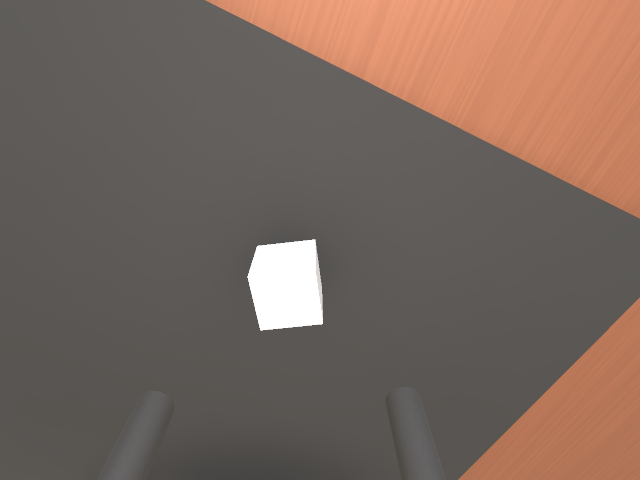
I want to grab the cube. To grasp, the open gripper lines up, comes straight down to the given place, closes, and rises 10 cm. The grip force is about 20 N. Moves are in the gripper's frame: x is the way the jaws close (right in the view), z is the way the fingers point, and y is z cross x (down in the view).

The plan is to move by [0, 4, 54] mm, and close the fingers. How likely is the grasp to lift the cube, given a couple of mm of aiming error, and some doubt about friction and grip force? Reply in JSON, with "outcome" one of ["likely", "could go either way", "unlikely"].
{"outcome": "likely"}
